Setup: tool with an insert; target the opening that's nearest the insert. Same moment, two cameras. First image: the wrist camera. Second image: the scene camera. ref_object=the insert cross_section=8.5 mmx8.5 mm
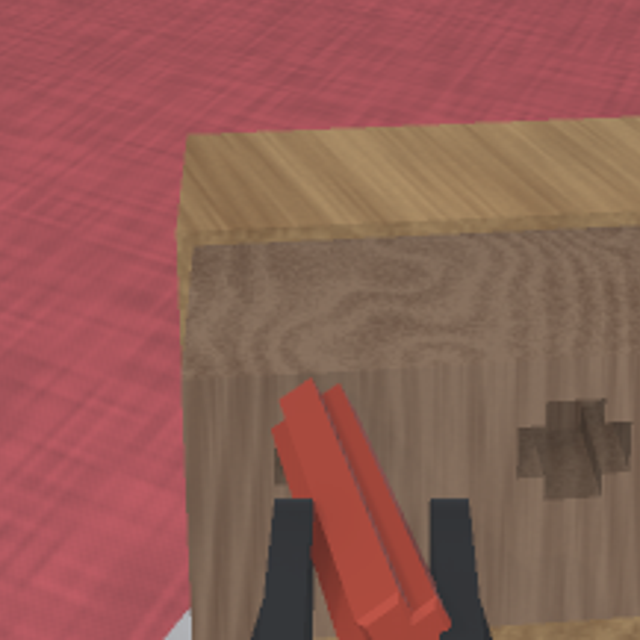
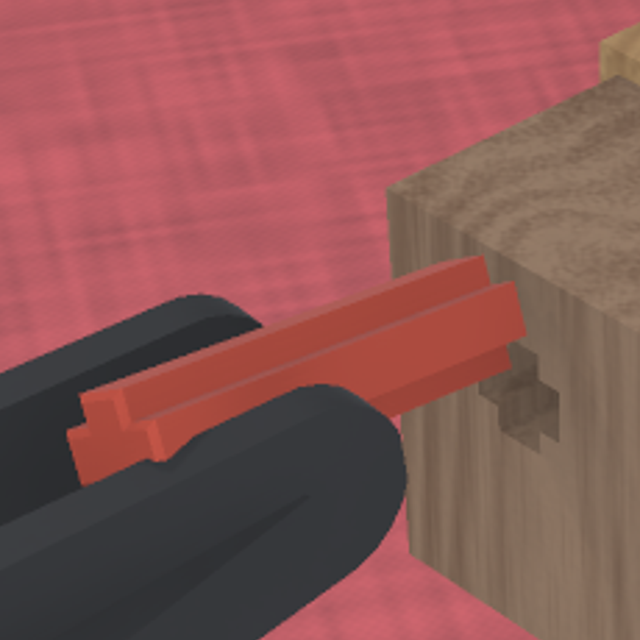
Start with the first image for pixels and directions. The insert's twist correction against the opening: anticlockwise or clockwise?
The twist correction is clockwise.
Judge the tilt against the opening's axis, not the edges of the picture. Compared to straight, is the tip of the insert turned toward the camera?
No
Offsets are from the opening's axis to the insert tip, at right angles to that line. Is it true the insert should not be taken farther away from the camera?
No
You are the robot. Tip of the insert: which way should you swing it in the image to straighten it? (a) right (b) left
a
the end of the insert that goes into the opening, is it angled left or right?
left
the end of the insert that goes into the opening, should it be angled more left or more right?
right
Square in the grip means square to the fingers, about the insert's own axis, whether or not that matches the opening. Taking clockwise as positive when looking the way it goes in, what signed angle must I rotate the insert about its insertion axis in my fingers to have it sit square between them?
29°
